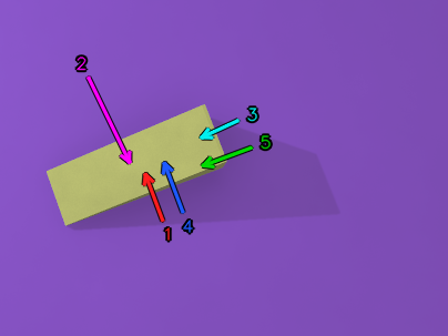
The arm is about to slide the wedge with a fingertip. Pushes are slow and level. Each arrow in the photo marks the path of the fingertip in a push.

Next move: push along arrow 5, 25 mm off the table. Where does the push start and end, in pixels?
From [251, 147] to [203, 165]

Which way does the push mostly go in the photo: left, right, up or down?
left

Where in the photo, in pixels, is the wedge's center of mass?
[156, 159]

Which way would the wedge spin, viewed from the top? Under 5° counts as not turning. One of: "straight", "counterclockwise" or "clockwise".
clockwise
